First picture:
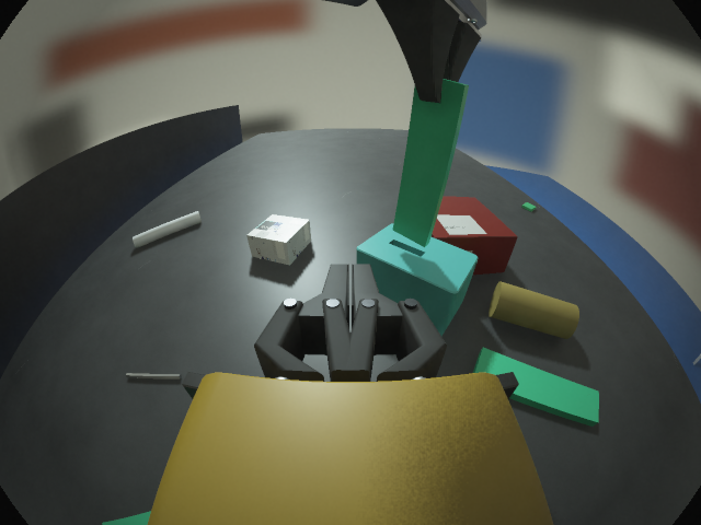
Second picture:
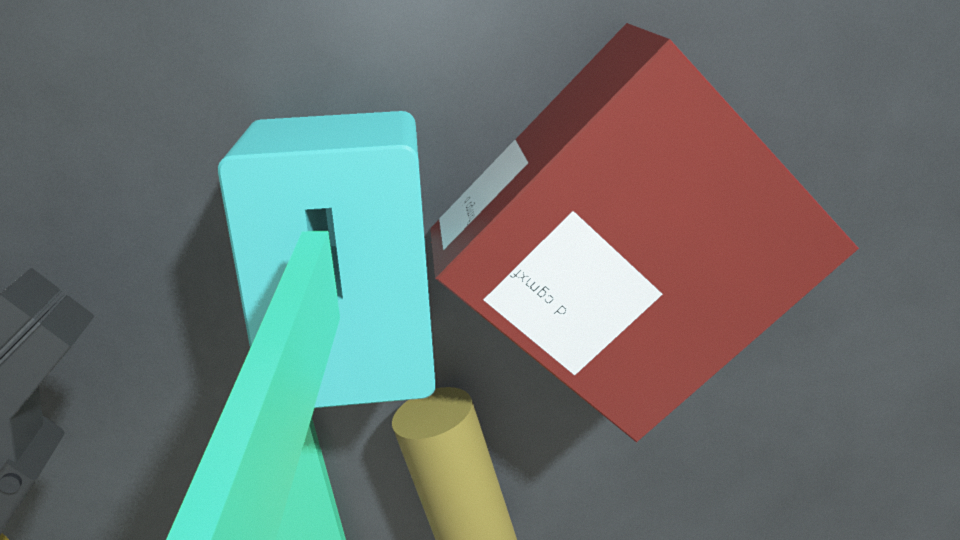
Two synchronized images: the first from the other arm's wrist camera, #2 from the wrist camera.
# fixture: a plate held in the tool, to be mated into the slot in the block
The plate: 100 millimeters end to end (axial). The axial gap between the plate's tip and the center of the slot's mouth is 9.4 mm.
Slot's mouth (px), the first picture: (406,247)
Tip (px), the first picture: (410,236)
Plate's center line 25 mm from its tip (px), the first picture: (418,205)
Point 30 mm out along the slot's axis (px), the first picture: (412,207)
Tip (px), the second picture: (321,275)
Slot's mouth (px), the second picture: (324,255)
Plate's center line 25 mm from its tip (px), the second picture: (300,335)
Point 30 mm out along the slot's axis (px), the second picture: (311,306)
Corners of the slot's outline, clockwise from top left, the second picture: (304,209), (331,207), (343,299), (317,301)
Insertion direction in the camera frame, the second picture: [-0.09, -0.39, 0.91]
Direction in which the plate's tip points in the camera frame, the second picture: [0.01, -0.52, 0.86]
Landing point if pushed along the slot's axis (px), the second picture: (325,261)
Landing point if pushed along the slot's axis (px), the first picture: (408,248)
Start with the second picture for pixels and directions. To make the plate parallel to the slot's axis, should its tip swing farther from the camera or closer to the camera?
Farther
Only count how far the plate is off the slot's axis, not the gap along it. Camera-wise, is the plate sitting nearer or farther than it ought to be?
farther
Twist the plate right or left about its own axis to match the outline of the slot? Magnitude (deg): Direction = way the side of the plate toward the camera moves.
1° left
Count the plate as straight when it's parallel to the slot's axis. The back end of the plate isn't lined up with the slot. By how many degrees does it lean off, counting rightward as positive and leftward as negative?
-3°
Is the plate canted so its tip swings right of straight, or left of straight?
Right
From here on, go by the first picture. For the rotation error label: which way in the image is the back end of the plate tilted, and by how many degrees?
Right, 4°
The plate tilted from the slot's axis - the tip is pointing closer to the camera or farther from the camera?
Farther
